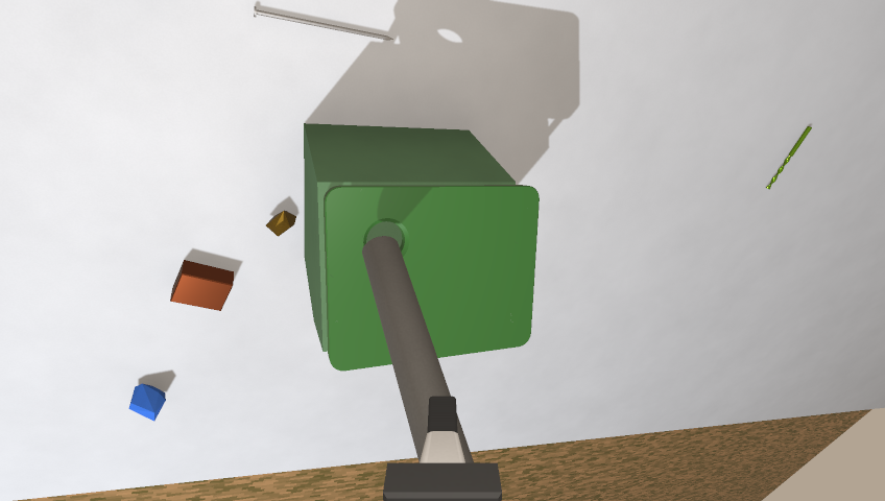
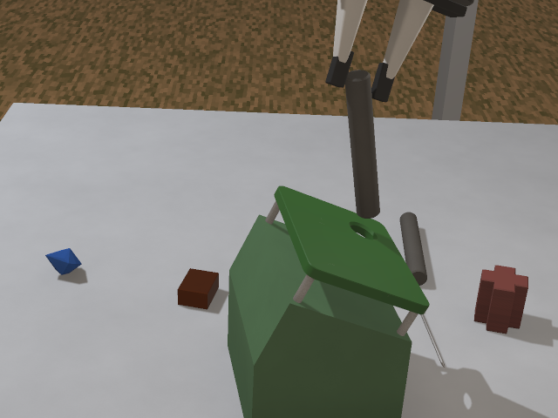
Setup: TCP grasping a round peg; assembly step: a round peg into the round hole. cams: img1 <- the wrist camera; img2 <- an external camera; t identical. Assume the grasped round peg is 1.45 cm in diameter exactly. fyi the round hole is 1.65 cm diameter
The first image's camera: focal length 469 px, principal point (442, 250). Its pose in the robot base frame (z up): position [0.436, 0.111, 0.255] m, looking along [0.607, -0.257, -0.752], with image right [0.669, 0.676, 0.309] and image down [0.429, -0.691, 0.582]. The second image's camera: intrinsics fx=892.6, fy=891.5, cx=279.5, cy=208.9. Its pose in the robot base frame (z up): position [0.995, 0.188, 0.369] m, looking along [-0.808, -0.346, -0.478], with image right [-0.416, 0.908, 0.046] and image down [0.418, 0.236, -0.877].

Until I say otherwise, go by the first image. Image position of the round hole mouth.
(386, 241)
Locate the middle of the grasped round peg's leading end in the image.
(379, 247)
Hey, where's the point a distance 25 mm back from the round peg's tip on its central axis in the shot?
(395, 296)
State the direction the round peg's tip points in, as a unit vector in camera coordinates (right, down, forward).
[-0.30, -0.71, 0.63]
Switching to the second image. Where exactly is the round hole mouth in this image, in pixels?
(363, 230)
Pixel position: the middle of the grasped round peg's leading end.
(368, 213)
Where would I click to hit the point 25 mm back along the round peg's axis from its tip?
(365, 178)
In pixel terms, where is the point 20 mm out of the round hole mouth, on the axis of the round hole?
(379, 203)
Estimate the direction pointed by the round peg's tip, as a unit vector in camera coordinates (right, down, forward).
[0.12, 0.84, 0.53]
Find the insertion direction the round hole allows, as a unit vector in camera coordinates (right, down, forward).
[-0.45, 0.82, 0.36]
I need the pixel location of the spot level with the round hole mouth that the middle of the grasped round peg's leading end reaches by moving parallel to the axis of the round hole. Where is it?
(360, 226)
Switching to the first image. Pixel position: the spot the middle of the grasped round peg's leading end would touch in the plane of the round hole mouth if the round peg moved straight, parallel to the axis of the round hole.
(374, 242)
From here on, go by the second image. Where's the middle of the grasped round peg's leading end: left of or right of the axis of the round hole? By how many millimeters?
Left, 2.8 mm
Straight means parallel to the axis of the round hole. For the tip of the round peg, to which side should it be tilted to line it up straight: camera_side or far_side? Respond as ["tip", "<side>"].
["tip", "camera_side"]
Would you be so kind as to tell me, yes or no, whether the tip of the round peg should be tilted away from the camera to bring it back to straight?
No
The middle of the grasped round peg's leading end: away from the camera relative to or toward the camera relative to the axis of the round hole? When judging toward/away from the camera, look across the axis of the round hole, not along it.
Away
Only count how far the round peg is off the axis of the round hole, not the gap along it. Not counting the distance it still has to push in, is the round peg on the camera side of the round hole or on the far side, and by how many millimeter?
On the far side, 4.5 mm.
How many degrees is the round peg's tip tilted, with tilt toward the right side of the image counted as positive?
29°
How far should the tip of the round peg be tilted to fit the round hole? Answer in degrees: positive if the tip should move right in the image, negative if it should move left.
-29°
